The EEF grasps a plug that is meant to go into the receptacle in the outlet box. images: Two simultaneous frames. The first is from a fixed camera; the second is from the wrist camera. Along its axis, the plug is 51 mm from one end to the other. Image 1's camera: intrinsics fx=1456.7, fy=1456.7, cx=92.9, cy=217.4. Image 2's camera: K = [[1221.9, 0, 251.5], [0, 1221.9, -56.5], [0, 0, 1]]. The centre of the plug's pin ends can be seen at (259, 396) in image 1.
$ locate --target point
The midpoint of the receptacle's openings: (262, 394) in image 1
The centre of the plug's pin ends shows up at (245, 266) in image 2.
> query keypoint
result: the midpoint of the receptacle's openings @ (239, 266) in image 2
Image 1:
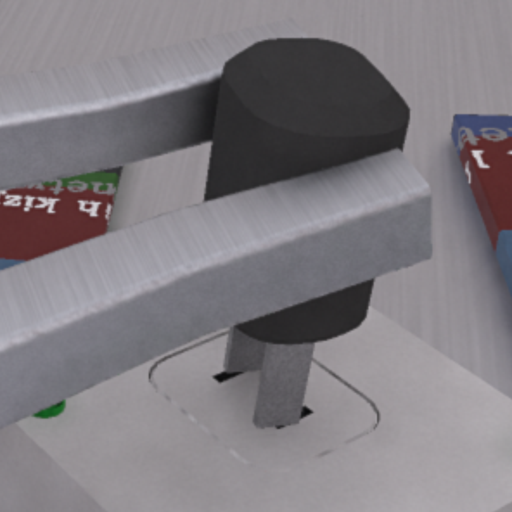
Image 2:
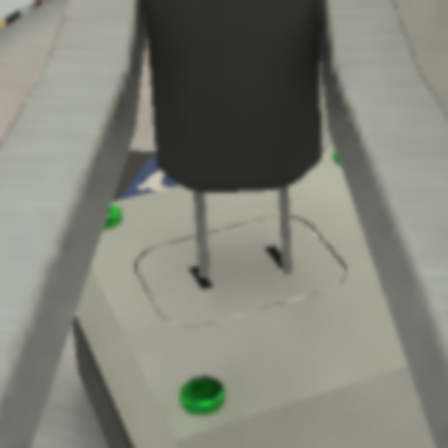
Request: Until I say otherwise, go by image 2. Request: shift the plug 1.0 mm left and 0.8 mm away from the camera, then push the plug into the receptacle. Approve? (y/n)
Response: No. Swing the plug's rear end 4° toward the camera, pivoting on its tip. Roll it 21° counterclockwise, as seen from its rear end. Then make that move, and slide it straight in.
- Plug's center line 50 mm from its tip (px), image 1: (317, 77)
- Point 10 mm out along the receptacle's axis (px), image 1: (267, 337)
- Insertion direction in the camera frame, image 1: [-0.01, 0.86, 0.51]
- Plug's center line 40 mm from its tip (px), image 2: (231, 18)
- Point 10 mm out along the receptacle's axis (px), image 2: (235, 209)
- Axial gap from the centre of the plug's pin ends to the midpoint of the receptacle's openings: 0.5 mm
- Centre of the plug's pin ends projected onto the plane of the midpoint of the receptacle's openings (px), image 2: (245, 269)
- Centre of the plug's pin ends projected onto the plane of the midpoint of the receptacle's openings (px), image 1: (259, 399)
